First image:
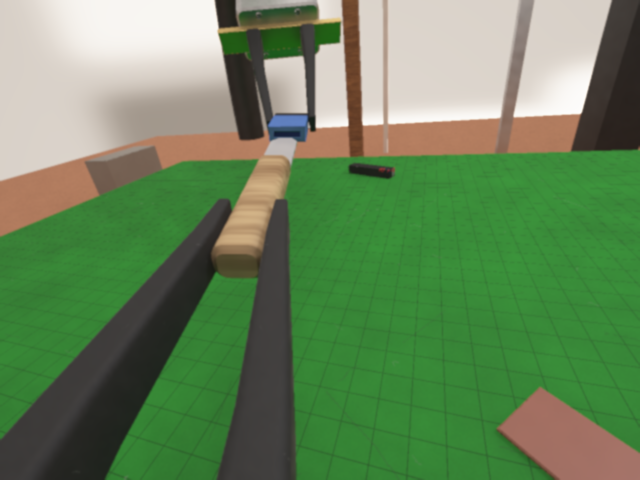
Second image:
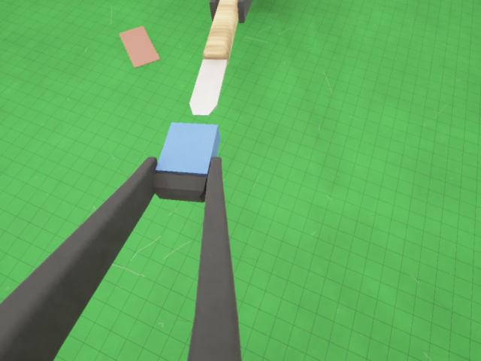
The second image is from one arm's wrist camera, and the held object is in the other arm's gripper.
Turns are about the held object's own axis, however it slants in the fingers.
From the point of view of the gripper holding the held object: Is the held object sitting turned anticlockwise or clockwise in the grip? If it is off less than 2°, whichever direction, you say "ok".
ok
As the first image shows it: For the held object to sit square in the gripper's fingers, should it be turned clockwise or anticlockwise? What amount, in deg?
0.0°
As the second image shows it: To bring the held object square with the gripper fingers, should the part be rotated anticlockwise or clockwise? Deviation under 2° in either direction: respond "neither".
neither
